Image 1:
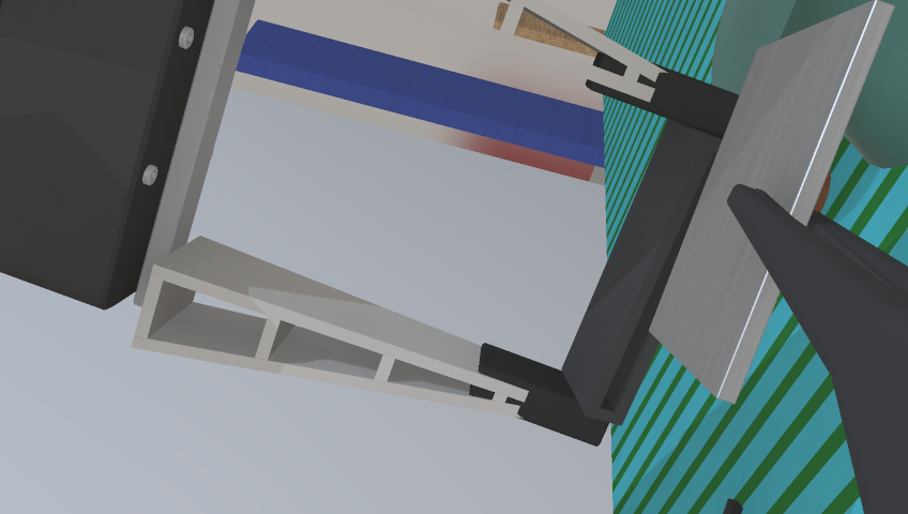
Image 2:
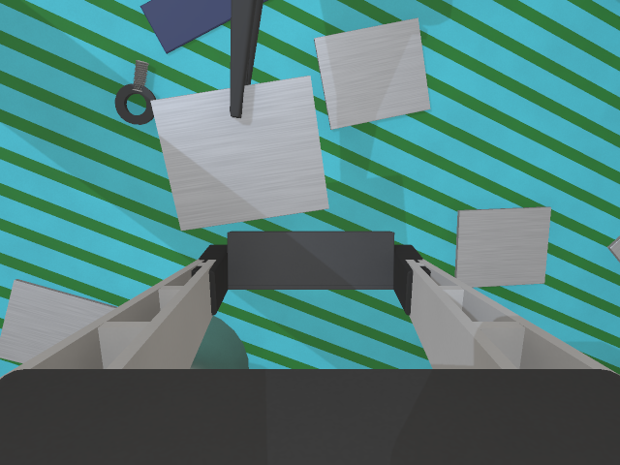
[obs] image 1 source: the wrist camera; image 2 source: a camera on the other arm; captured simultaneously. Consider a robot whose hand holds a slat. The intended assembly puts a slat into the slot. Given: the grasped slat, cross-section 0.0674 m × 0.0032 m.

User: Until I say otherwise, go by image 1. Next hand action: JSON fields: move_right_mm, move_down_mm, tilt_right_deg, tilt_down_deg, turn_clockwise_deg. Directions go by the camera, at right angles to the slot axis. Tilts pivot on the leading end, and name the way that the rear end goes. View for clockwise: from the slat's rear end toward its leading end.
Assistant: {"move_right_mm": -6.7, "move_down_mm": 24.3, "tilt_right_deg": 8, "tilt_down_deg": 12, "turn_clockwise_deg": 0}
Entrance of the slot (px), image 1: [662, 288]
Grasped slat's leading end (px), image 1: [708, 195]
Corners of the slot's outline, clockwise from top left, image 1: [713, 151], [730, 157], [615, 412], [599, 408]
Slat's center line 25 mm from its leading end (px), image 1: [742, 199]
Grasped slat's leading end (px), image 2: [255, 219]
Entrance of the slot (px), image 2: [310, 231]
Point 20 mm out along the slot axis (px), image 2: [310, 187]
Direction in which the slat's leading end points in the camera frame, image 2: [0.15, 0.96, 0.26]
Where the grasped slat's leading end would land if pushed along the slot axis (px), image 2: [255, 232]
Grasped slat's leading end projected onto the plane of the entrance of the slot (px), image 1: [698, 189]
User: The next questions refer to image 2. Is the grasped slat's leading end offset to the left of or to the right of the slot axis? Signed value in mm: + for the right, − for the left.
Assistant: -25.2
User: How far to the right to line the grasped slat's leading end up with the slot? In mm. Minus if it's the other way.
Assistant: 25.2
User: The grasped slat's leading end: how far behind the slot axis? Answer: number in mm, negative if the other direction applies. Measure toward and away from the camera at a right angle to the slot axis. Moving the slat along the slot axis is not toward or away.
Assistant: -0.4
